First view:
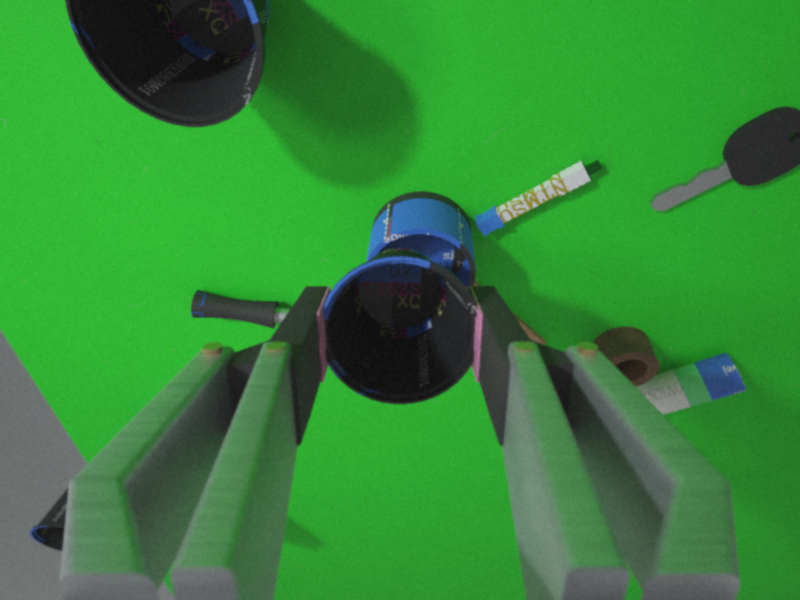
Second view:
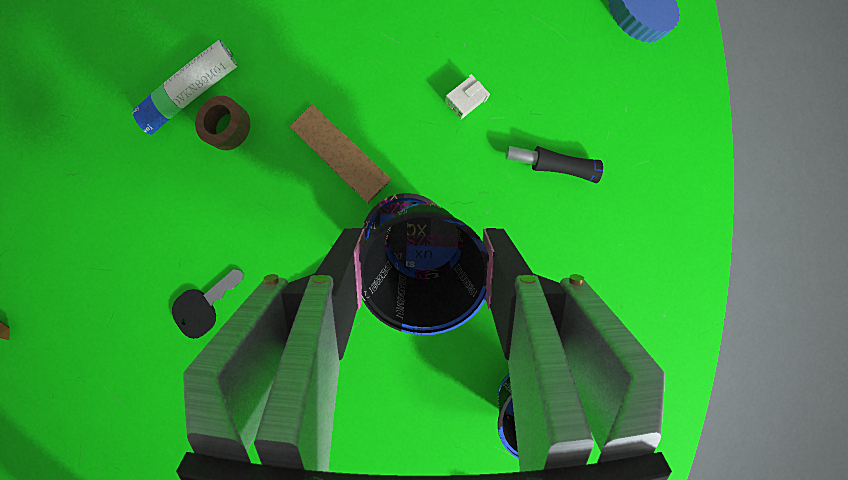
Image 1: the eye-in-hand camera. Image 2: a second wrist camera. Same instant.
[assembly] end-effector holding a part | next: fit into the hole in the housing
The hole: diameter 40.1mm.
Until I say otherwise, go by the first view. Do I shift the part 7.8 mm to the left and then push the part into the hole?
No. That move goes the wrong way. Swing the part's tail end 21° away from the viewer, pivoting on its leading end. Shift the part 7.8 mm to the right. Then push it straight in.
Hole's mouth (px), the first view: [420, 275]
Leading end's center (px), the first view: [399, 289]
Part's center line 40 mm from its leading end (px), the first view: [399, 332]
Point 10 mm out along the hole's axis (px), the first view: [419, 291]
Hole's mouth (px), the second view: [406, 238]
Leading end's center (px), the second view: [424, 238]
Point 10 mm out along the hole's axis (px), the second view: [406, 238]
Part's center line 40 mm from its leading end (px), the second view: [424, 275]
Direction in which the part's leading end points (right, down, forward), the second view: [0.00, -0.36, 0.93]
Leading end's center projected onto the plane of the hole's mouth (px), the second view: [423, 238]
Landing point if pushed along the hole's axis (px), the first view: [401, 275]
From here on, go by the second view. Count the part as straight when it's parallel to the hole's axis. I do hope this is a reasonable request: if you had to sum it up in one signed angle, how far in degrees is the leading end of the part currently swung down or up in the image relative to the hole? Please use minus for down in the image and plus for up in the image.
+21°
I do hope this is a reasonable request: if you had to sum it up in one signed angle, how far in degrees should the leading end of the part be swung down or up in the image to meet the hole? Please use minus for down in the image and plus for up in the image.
-21°
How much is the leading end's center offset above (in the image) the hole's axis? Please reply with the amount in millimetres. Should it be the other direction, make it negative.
0.3
